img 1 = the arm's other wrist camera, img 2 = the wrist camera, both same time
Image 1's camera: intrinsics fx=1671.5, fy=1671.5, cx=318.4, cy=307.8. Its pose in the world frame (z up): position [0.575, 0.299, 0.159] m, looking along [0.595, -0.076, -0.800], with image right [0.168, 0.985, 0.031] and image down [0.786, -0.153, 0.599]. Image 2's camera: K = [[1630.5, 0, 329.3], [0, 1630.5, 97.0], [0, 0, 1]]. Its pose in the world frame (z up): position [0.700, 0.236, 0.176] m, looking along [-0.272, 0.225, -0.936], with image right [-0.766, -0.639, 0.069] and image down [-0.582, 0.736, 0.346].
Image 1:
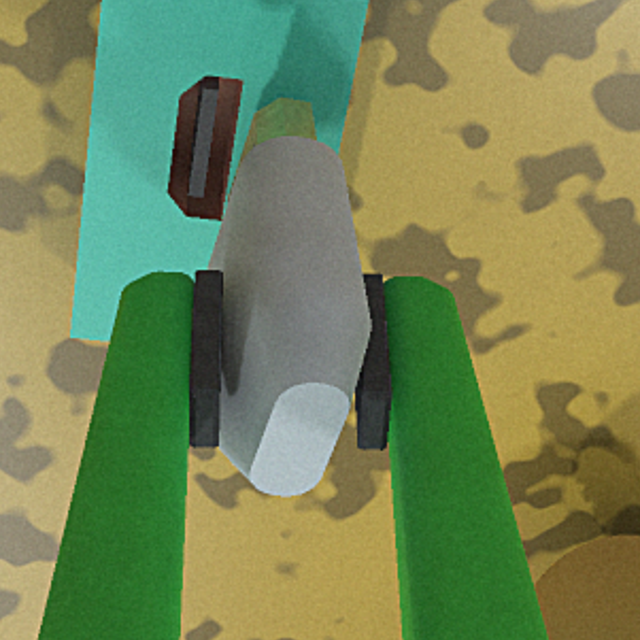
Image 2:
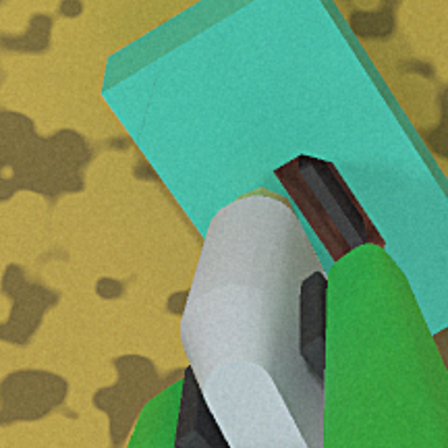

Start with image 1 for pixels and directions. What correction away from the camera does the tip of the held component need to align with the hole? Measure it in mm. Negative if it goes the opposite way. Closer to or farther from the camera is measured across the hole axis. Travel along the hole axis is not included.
-0.5
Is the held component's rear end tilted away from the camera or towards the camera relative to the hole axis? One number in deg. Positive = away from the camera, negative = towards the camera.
5
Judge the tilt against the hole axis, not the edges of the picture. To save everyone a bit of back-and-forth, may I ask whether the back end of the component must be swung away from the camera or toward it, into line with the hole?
Toward
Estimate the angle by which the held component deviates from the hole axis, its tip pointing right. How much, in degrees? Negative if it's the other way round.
-4
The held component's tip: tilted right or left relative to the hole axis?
left
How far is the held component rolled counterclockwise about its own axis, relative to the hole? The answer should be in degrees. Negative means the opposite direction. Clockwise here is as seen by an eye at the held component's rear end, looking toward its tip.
-6
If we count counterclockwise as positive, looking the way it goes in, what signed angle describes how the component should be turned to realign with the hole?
6°
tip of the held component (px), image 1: (264, 160)
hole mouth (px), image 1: (202, 148)
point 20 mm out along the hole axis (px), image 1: (196, 280)
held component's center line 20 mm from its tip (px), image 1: (283, 311)
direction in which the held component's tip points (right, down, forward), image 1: [-0.10, -0.67, 0.74]
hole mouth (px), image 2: (336, 216)
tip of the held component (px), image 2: (288, 248)
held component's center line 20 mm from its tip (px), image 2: (273, 343)
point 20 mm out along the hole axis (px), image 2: (353, 312)
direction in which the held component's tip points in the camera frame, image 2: [0.04, -0.32, 0.95]
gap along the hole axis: 0.8 mm
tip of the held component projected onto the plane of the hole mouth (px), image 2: (288, 245)
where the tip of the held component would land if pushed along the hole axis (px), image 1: (264, 155)
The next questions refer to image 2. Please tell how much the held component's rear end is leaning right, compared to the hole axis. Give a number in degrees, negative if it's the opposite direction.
-6
